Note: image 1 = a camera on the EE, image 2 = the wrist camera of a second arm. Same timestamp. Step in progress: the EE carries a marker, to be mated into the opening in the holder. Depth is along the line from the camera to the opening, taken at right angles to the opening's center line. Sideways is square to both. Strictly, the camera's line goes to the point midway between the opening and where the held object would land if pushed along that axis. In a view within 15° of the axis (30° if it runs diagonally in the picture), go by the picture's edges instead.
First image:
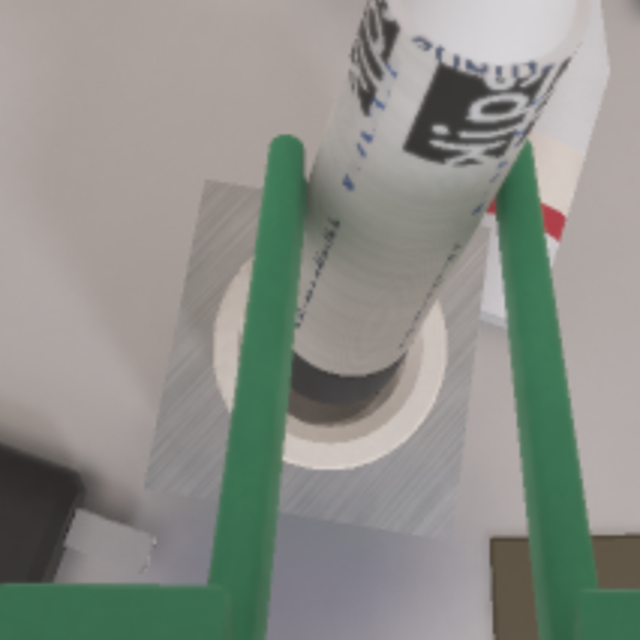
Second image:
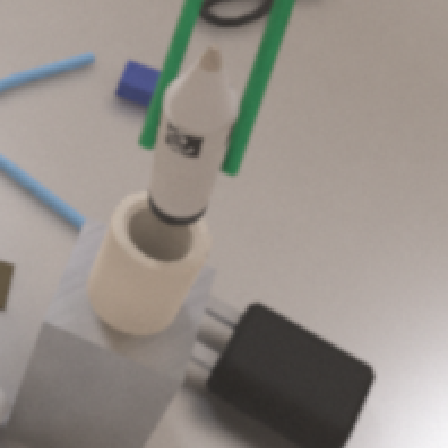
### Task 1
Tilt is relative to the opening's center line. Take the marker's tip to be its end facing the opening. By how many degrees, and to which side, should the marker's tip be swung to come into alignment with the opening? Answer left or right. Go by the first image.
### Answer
8 degrees, right
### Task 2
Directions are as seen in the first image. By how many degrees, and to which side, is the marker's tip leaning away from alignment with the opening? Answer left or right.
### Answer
8 degrees, left
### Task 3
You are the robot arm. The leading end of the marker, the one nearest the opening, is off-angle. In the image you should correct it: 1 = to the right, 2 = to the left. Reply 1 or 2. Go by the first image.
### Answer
1
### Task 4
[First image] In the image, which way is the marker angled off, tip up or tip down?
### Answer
Tip down
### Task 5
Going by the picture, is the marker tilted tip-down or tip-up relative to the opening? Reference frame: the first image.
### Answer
tip-down
